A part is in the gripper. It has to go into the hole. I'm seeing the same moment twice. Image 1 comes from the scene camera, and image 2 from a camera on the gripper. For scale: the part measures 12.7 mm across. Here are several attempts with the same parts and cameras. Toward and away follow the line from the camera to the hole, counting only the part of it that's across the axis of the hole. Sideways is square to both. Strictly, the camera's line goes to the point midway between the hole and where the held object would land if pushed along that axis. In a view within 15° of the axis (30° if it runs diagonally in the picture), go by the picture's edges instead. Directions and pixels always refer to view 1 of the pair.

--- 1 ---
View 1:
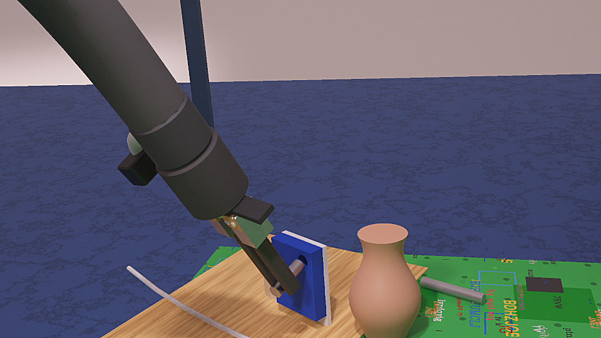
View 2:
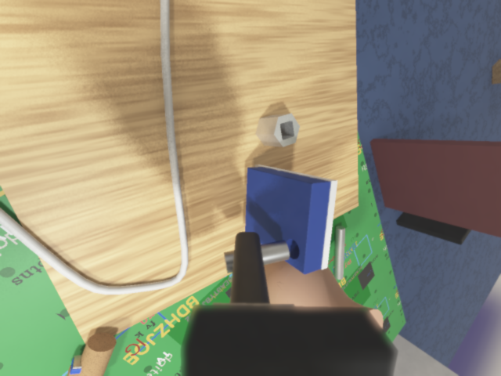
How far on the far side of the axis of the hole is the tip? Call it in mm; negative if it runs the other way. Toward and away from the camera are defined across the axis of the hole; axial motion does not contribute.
+0.7

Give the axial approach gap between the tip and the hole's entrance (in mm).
4.5 mm

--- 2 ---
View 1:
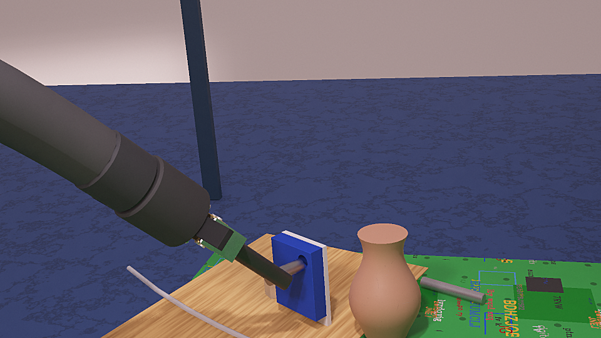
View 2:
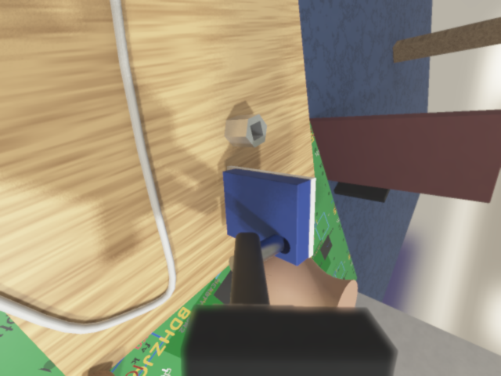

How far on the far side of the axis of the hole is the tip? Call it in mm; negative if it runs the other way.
+3.0

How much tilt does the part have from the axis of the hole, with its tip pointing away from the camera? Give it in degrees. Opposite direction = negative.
-1.6

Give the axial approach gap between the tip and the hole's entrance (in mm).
2.1 mm

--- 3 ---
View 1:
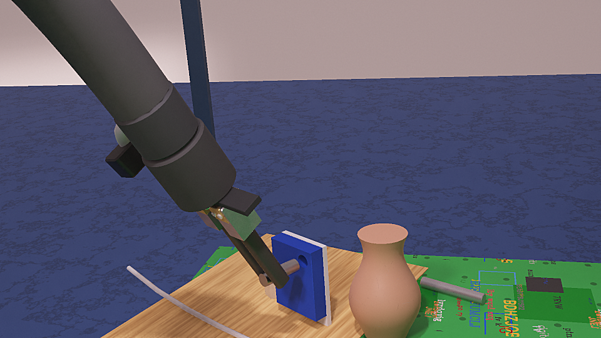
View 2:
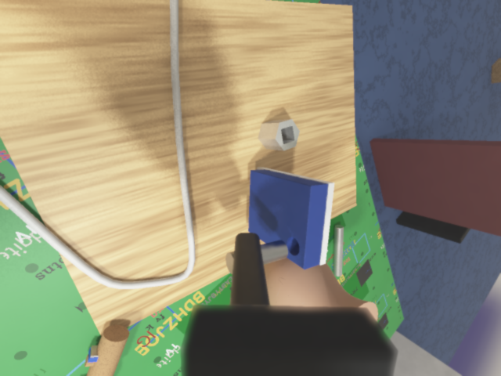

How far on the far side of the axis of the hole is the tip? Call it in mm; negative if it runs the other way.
0.0

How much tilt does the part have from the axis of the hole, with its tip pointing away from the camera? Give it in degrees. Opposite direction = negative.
0.0

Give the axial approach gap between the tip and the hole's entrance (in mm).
10.0 mm

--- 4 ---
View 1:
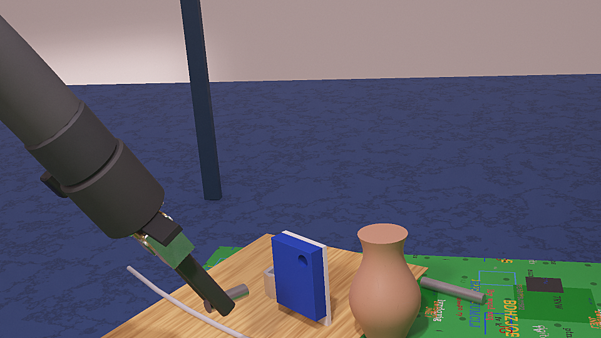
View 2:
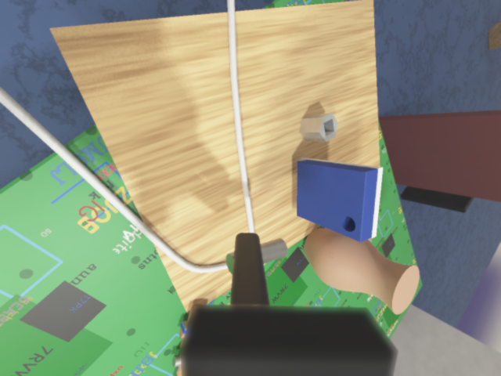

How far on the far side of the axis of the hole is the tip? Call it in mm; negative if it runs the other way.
+2.0

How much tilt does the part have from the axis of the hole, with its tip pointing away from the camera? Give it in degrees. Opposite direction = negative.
-2.6

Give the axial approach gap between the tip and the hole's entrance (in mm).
69.9 mm
